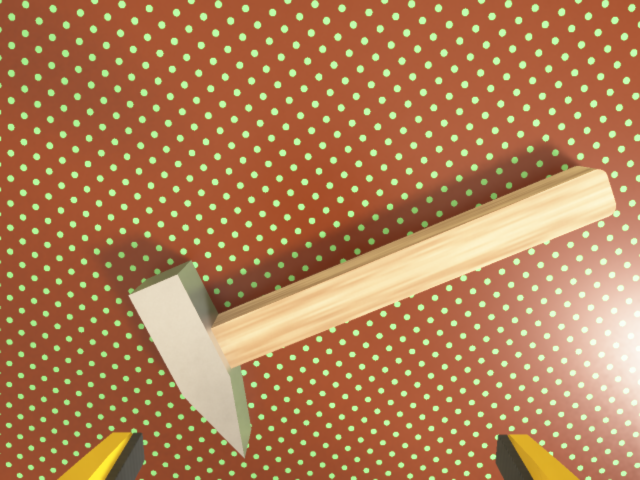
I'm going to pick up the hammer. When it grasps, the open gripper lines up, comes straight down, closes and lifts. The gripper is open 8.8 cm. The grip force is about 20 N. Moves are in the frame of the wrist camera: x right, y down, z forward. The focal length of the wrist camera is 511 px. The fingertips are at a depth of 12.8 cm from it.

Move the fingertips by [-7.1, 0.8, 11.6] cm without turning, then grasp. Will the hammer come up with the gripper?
Yes
